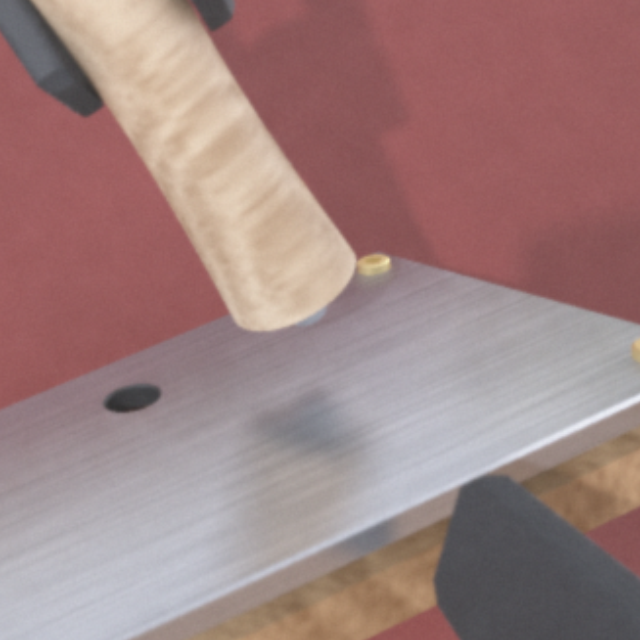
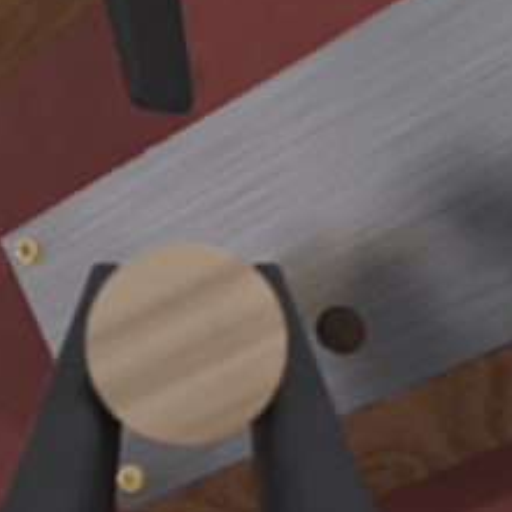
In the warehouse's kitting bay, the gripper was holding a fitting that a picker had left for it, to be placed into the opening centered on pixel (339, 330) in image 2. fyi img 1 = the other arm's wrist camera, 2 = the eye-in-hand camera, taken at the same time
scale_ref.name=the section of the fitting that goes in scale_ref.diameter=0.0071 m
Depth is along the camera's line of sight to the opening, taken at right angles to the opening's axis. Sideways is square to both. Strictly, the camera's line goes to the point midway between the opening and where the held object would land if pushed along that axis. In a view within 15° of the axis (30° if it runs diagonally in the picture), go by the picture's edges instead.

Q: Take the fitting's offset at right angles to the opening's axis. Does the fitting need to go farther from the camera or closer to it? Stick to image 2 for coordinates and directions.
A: Closer to the camera, by 24 mm.

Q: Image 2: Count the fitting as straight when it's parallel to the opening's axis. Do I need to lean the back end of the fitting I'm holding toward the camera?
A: No.
